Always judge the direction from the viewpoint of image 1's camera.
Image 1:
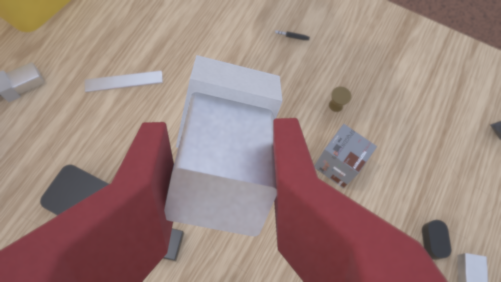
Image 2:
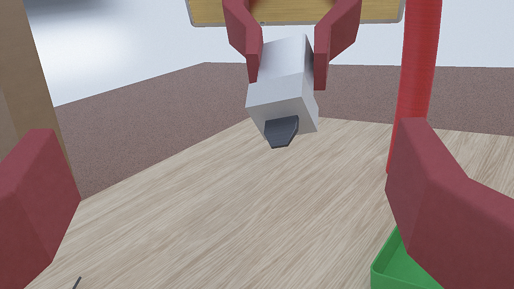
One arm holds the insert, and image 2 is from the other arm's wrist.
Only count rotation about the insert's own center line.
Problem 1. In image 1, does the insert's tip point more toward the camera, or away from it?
Away

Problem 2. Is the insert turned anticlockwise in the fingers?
No
